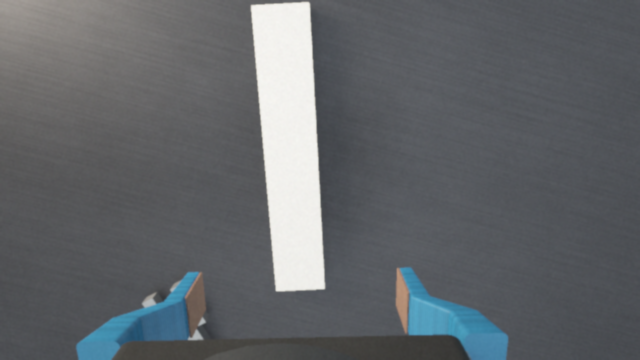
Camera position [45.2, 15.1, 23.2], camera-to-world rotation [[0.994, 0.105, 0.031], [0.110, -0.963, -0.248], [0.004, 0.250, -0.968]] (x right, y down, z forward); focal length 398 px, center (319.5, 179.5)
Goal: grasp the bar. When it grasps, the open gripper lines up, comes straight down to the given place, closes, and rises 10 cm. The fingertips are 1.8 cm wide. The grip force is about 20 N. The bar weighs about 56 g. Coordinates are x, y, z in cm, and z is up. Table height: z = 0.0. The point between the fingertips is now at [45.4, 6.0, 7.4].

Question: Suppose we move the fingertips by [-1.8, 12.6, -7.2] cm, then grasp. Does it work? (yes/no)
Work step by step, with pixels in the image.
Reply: Open fingertips: [215, 8] and [374, 4]
Their height above the table: 0.3 cm
Way in: clear.
The fingers overlap it by 1.0 cm from their tips.
Width at the pads: 2.9 cm
Once gripped, the pads press on it head-on.
Weight: about 56 g
Center of mass: [291, 157], 7.9 cm horizontally from the middle of where it's gripped
The pads can hold that.
Answer: yes
